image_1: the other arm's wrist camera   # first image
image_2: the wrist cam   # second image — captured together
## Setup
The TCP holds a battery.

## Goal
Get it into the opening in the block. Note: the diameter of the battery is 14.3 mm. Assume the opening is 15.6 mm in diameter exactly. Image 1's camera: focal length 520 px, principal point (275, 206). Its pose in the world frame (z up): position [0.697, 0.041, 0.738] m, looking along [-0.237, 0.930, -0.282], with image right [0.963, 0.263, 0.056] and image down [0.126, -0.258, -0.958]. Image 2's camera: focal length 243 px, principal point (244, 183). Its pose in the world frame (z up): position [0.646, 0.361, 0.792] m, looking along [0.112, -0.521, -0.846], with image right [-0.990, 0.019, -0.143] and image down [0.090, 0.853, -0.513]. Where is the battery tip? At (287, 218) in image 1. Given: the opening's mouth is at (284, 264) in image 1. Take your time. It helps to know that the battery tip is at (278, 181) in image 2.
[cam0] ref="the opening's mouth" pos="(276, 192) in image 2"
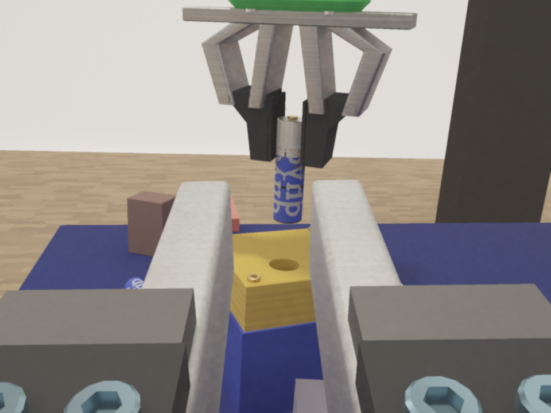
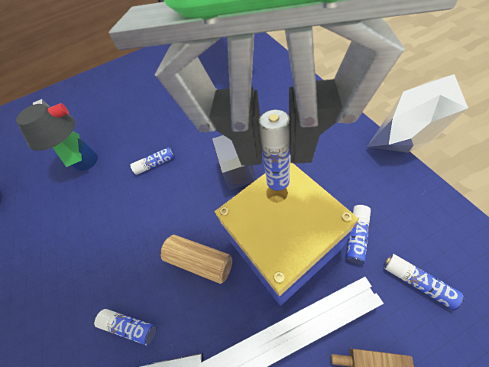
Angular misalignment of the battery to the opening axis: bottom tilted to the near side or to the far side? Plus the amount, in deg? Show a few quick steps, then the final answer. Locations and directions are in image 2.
If it were straight, the battery would be seen about 31° from end-on
It's seen about 36° from end-on
Its rear end leans 36 - 31 = 5° to the far side, so its bottom points to the near side
=> 5 degrees to the near side

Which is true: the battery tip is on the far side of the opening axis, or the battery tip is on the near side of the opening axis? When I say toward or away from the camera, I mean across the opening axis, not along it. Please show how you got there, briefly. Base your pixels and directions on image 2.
Image 2: bottom at (278, 181), opening at (276, 192)
Image 1: bottom at (287, 218), opening at (284, 264)
Let g be the gap along the axis, d the offset away from image 2's camera, and s the offset to the right in image 2
s ≈ 1.1 mm
In image 2 it looks 6.9 mm out along the axis: 0.48 g + 0.88 d - 0.01 s = 6.9
In image 1 it looks 22.7 mm out along the axis: 0.92 g - 0.37 d + 0.1 s = 22.7
Solving: g = 22.7 mm, d = -4.5 mm
=> Near side
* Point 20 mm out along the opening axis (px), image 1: (286, 226)
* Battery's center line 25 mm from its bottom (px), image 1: (290, 170)
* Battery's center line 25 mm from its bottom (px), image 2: (276, 155)
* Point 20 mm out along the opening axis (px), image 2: (276, 178)
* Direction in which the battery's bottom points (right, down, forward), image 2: [0.15, 0.57, 0.80]
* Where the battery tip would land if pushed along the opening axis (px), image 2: (278, 198)
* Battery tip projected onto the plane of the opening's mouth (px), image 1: (284, 261)

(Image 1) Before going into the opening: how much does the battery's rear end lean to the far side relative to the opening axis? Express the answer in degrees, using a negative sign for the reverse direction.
-4
